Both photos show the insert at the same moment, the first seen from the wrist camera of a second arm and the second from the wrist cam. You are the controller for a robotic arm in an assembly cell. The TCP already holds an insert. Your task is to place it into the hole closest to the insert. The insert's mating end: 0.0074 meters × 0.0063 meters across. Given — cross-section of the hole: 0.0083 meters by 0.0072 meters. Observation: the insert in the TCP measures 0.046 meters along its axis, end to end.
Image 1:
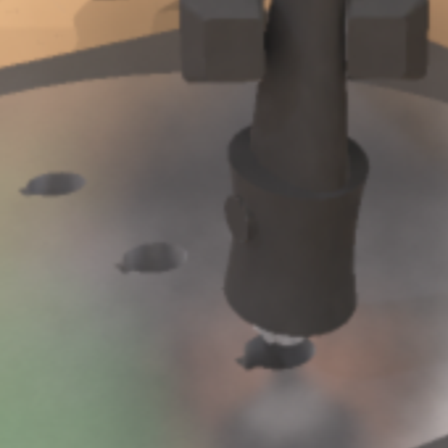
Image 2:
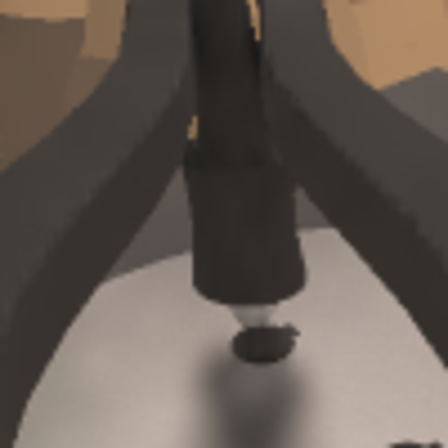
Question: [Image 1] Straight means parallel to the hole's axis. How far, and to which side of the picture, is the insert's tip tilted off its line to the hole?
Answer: 4° to the left
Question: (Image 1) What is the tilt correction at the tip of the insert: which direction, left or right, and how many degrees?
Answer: Right, 4°
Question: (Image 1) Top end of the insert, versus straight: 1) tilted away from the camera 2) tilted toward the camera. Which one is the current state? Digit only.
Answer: 2
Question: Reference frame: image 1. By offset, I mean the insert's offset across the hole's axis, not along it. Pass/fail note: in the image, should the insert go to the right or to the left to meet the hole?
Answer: To the left
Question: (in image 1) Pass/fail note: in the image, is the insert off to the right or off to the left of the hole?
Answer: Off to the right
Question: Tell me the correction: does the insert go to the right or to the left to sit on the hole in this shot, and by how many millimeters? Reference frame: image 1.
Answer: To the left, 0.8 millimeters
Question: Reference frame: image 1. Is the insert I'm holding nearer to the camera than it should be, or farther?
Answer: It's nearer than it should be.
